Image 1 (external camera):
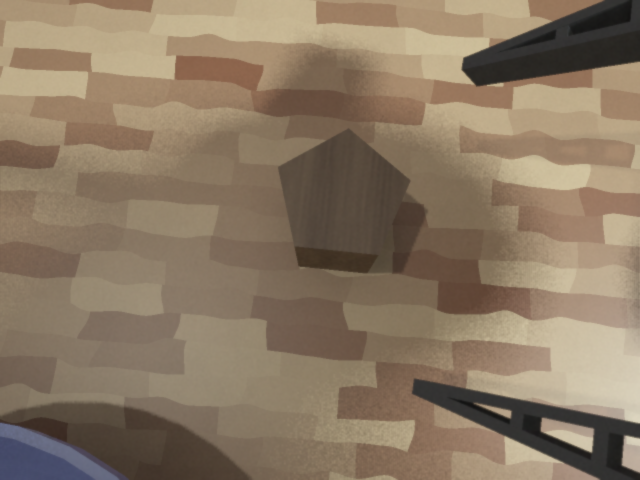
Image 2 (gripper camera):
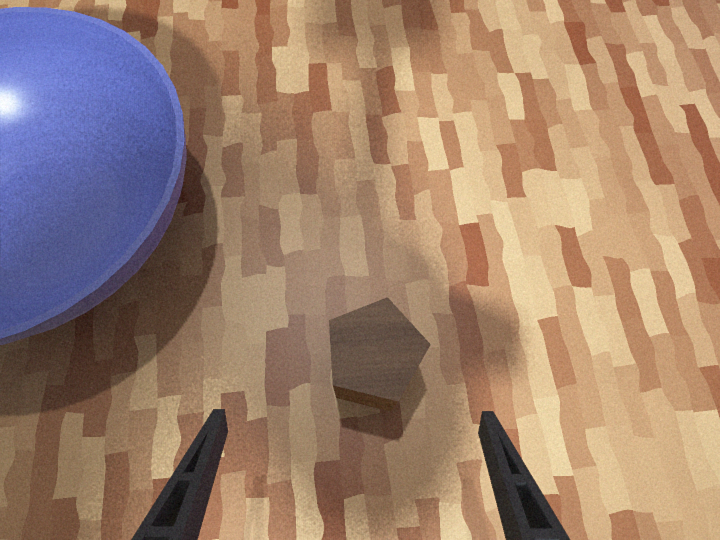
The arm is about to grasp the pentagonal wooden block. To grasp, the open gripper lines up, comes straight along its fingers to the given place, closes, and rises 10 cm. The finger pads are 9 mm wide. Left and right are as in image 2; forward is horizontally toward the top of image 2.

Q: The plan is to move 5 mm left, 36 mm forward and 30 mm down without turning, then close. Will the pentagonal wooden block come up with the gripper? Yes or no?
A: Yes
